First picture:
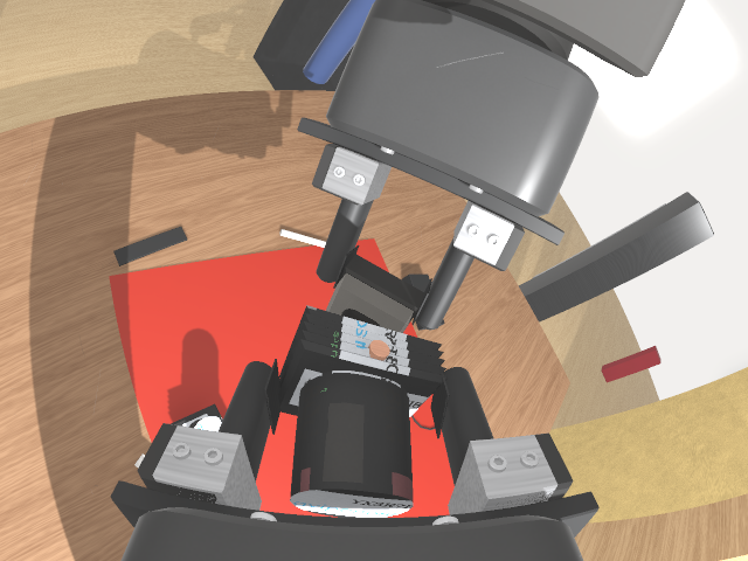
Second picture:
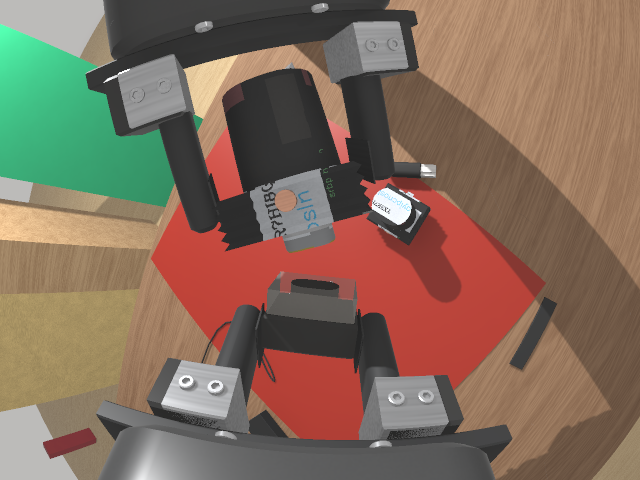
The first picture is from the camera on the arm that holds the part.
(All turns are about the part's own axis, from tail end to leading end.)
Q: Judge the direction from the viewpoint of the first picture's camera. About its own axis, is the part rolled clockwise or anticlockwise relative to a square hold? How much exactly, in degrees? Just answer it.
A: clockwise, 20.2°
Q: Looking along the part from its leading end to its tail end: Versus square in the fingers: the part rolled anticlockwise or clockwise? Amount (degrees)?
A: anticlockwise, 20.2°
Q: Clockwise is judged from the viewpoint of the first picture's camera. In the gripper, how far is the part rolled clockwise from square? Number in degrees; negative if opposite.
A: 20.2
